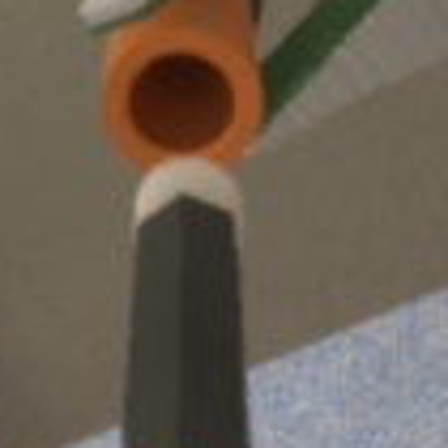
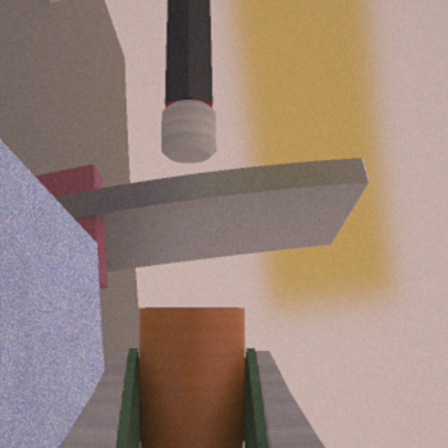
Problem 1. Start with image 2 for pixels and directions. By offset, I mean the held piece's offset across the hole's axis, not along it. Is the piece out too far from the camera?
No
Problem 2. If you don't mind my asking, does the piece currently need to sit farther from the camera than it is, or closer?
farther
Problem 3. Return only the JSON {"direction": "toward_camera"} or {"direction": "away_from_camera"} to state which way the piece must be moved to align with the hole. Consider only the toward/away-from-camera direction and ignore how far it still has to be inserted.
{"direction": "away_from_camera"}
